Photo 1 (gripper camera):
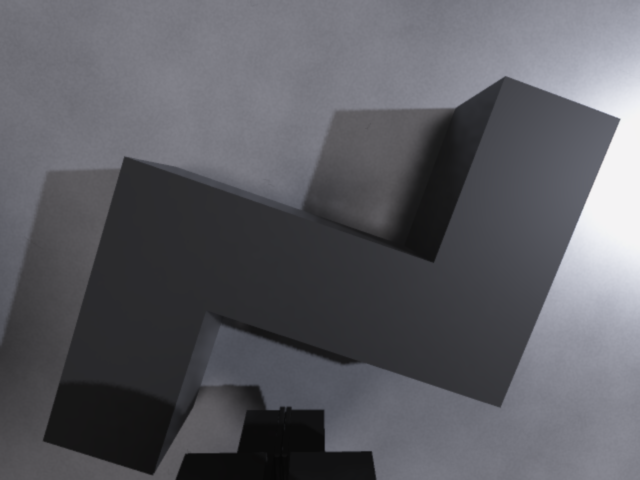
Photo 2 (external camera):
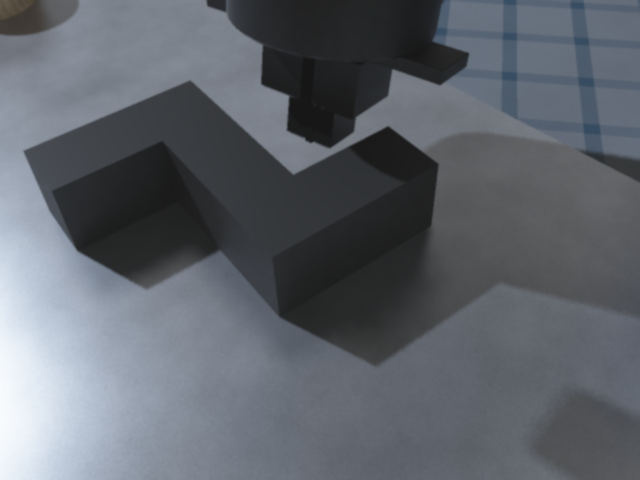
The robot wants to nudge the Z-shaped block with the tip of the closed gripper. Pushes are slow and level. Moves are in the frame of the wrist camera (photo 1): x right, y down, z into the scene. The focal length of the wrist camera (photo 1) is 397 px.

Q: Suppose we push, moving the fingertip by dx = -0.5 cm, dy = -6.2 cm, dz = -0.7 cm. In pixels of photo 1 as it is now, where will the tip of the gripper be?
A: [265, 220]

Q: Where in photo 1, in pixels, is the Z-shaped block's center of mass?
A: [319, 273]

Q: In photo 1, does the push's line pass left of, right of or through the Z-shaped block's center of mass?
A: Left of it

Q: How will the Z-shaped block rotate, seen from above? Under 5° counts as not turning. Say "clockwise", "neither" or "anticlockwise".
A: clockwise
